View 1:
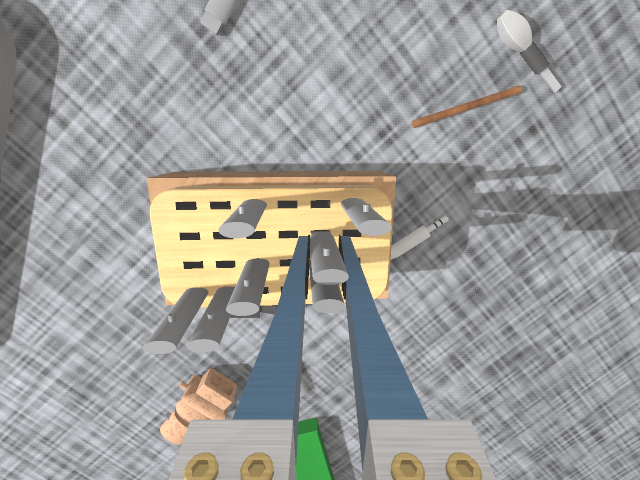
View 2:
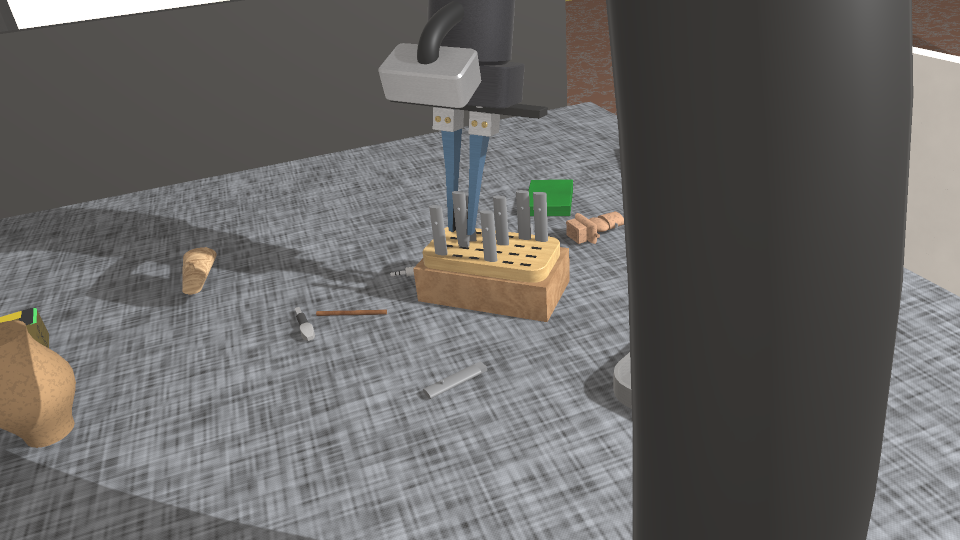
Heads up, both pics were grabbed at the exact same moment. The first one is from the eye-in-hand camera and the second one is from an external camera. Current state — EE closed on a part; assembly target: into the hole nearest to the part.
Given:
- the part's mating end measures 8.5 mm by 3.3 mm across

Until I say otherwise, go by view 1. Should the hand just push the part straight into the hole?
Yes. It's lined up and straight, so guide it straight in.
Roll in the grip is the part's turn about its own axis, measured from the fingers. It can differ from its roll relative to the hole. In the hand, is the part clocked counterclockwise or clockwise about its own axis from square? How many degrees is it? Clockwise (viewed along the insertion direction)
0.0 degrees
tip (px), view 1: (320, 234)
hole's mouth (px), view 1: (320, 233)
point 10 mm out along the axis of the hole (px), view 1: (322, 240)
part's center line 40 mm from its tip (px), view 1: (328, 268)
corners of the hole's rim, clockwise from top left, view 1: (310, 230), (330, 229), (330, 237), (310, 237)
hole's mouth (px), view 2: (464, 247)
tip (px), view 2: (464, 245)
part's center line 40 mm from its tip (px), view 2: (459, 201)
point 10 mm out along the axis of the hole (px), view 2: (463, 236)
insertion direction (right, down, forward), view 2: [0.09, 0.86, 0.51]
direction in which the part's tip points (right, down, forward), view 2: [0.08, 0.85, 0.52]
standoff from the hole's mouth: 1.7 mm
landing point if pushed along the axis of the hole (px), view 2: (464, 247)
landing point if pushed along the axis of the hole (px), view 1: (320, 233)
